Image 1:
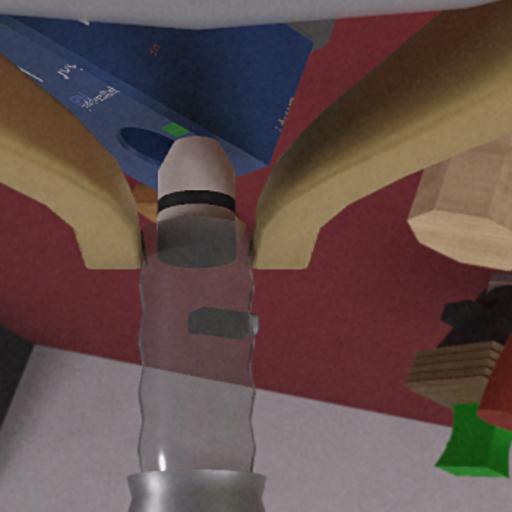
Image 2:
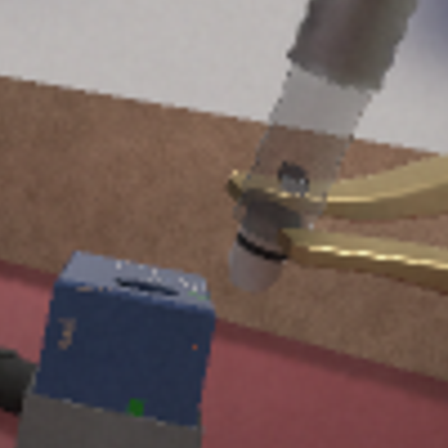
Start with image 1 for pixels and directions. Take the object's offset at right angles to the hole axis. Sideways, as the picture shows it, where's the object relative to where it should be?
Too far right

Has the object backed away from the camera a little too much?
No

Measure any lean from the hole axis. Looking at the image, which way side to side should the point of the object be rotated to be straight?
Right

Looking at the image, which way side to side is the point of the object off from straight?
Left

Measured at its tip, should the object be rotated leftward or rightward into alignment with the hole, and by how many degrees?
Rightward, 20°
